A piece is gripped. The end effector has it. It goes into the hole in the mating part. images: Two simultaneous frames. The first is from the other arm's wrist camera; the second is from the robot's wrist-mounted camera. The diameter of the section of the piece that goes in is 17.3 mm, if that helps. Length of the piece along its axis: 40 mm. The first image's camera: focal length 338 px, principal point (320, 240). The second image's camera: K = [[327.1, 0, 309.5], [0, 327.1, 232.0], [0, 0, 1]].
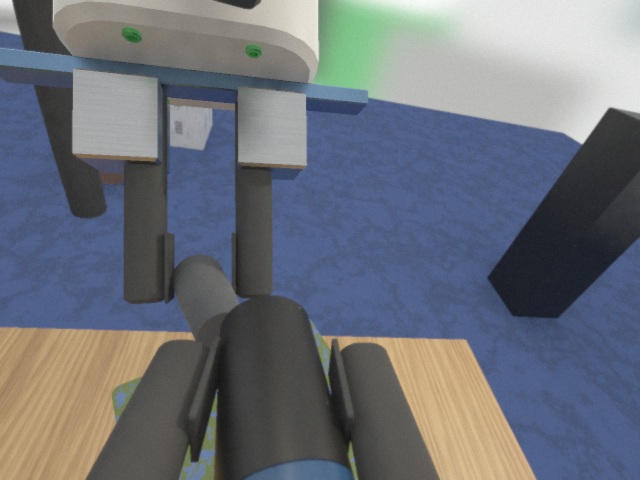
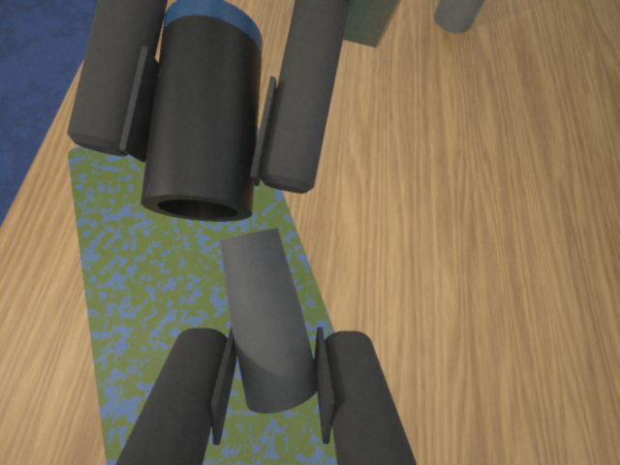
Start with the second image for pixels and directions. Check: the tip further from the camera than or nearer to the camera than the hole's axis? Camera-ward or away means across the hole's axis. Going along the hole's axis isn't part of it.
Further
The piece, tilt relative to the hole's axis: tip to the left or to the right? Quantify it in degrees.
Left, 16°
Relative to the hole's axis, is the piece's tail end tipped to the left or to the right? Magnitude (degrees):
Right, 16°
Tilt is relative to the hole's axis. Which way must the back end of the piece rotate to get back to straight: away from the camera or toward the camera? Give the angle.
Toward the camera, 7°
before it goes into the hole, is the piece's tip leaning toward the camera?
yes
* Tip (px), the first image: (223, 335)
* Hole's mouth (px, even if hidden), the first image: (266, 330)
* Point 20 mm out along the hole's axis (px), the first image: (260, 286)
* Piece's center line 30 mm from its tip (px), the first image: (203, 288)
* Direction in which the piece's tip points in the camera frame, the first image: [0.48, 0.32, -0.82]
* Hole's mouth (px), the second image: (199, 210)
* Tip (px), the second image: (249, 234)
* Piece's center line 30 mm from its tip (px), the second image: (274, 353)
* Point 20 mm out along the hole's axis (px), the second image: (191, 298)
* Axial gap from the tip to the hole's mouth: 0.004 m
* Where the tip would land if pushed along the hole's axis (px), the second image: (250, 217)
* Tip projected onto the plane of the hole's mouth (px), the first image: (223, 346)
